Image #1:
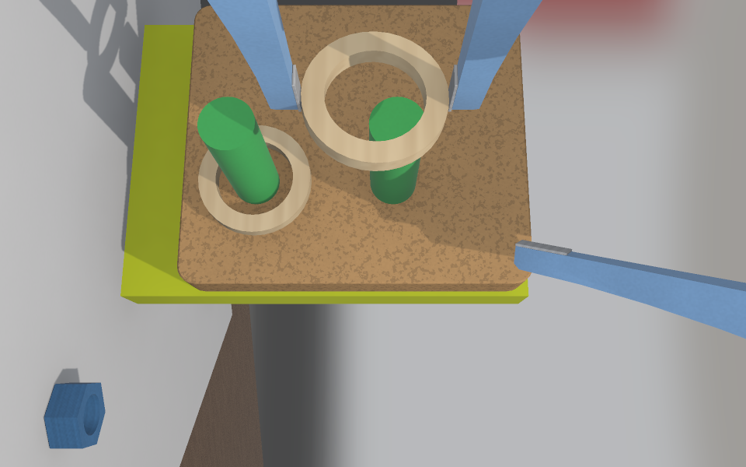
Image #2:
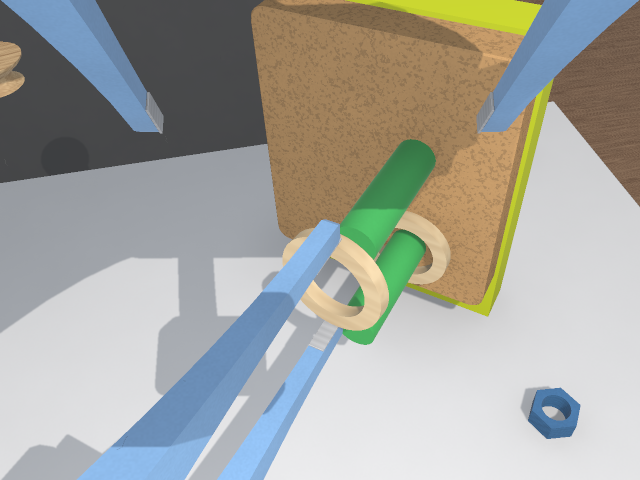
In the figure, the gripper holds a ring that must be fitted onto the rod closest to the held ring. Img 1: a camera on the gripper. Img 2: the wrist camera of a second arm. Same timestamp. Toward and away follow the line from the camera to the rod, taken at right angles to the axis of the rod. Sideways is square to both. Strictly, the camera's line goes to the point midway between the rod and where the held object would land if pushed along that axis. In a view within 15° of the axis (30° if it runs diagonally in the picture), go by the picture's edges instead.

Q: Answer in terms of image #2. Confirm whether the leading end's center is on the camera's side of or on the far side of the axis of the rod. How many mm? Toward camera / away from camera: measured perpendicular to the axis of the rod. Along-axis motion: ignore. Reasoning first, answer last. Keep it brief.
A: Image #2: leading end at (338, 275), rod at (354, 245)
Image #1: leading end at (374, 105), rod at (397, 123)
Let g be the gap along the axis, d the offset away from image #2's camera, and s the offset to the right in image #2
s ≈ 1.3 mm
In image #2 it looks 10.0 mm out along the axis: 0.79 g + 0.61 d = 10.0
In image #1 it looks -5.9 mm across the axis (right is positive): -0.95 d - 0.32 s = -5.9
Solving: g = 8.2 mm, d = 5.8 mm
Answer: Far side, 5.8 mm
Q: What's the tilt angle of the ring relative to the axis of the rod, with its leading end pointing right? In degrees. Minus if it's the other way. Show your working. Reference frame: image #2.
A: Leading end at (338, 275)
10 mm back along its center line: (319, 296)
If it were straight, that would be at (322, 298)
The difference has a component of 3.6 px left
At about 3.48 px/mm, that's 3.6 / 3.48 = 1.0 mm
Its rear end leans asin(1.0 / 10) = 6° that way, so its leading end points right
Answer: 6
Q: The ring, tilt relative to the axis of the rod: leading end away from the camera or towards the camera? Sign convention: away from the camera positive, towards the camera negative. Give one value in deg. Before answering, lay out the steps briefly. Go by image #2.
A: If it were straight, the ring would be seen about 55° from end-on
It's seen about 54° from end-on
Its rear end leans 55 - 54 = 1° towards the camera, so its leading end points away from the camera
Answer: 1
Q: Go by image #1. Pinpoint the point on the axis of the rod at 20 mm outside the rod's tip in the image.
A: (400, 87)
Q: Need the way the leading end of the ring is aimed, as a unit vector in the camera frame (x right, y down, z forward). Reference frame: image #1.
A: [-0.06, 0.33, 0.94]
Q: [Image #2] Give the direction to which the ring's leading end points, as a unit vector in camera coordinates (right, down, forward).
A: [0.56, -0.57, 0.60]
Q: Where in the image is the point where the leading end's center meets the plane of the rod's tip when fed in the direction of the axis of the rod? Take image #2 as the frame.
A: (351, 257)
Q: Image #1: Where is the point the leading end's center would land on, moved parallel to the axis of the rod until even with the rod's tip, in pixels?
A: (374, 119)
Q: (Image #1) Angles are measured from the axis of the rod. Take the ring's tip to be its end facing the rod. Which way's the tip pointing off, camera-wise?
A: Toward the camera.
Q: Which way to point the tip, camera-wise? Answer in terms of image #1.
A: Away from the camera.
